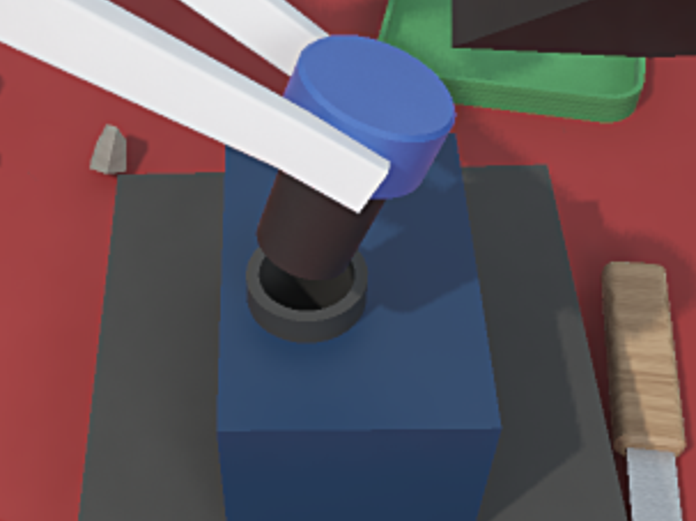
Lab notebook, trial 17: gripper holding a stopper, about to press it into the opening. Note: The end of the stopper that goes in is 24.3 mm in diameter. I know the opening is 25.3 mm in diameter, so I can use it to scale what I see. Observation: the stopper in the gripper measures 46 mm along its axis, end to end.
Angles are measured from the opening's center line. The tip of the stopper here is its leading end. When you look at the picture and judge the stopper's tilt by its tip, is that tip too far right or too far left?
The tip is too far left.
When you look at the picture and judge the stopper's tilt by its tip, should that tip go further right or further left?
The tip should go further right.
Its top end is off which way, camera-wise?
Away from the camera.
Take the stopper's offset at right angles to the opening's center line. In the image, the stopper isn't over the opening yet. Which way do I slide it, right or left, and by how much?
Right, 1 mm
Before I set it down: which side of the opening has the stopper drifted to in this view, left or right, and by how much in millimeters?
Left, 1 millimeter
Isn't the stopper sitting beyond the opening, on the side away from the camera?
No
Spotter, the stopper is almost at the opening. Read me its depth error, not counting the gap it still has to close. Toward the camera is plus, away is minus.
+18 mm
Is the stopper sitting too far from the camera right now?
No
